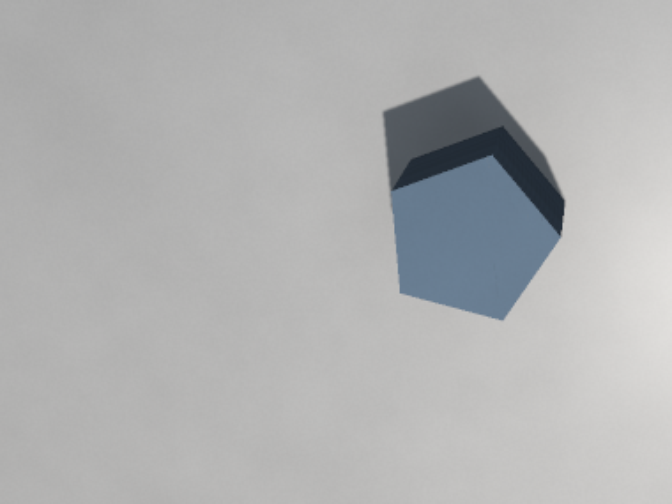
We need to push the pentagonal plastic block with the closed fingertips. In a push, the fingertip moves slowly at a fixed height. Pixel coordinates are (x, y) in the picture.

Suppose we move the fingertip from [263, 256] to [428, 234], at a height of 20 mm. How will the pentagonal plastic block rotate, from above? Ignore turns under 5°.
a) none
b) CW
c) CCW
a

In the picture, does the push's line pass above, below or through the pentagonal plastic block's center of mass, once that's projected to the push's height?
Through it

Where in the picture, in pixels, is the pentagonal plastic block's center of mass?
[475, 221]
